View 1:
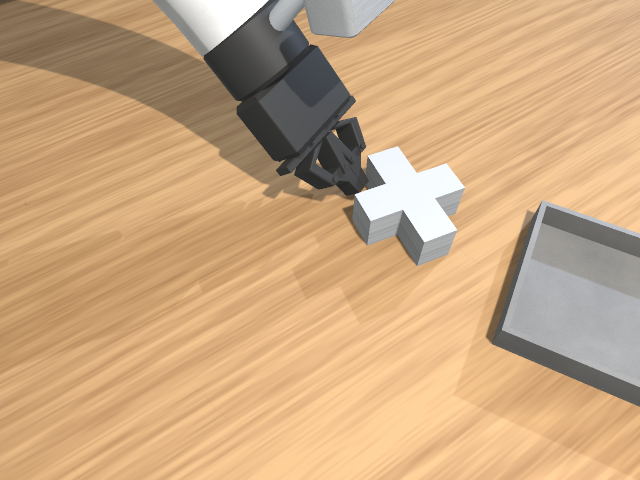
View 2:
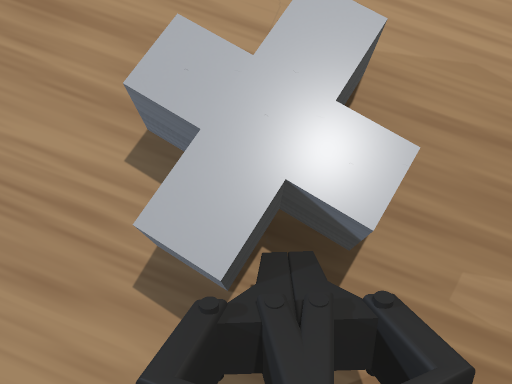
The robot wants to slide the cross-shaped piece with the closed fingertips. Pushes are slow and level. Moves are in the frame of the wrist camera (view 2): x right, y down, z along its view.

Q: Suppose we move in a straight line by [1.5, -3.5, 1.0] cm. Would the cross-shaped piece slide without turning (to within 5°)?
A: No.

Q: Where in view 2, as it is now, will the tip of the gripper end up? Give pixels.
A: [334, 154]

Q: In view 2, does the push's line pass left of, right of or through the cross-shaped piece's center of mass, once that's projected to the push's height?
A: Right of it
